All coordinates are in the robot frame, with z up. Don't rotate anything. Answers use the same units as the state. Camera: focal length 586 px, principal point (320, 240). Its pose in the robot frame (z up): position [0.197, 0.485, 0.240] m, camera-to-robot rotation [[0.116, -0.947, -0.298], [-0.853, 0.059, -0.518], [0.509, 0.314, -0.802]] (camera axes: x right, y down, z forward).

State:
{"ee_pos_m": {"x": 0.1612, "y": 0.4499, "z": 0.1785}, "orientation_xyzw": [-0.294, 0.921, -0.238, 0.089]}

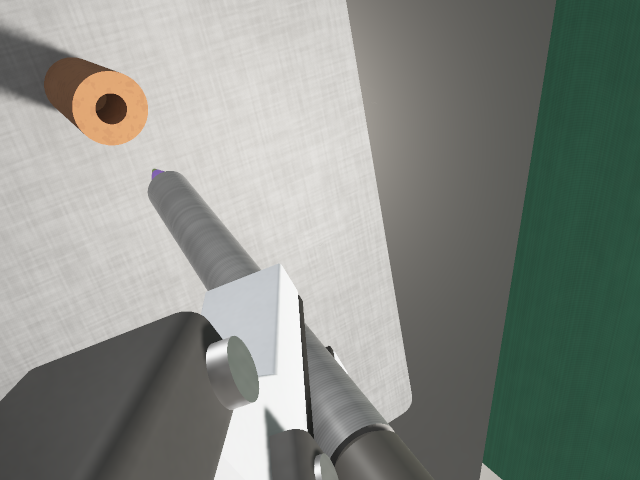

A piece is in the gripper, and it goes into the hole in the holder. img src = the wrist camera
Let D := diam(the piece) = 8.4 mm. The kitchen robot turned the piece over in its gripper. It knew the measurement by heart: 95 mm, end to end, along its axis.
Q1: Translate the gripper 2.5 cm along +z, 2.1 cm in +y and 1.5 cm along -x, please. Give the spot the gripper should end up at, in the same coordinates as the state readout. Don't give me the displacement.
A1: {"x": 0.1462, "y": 0.4709, "z": 0.2035}
